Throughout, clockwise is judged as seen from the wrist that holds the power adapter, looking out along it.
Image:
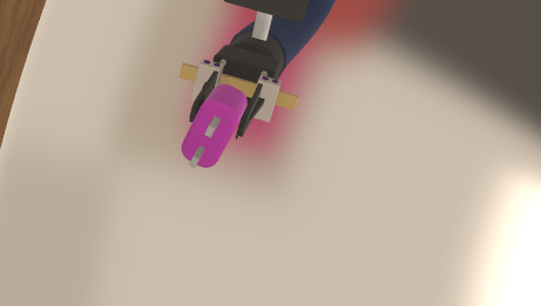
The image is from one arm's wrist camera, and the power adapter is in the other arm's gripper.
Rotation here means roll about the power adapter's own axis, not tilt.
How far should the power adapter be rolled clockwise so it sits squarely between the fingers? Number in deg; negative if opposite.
13
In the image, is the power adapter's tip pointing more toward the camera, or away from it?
Toward
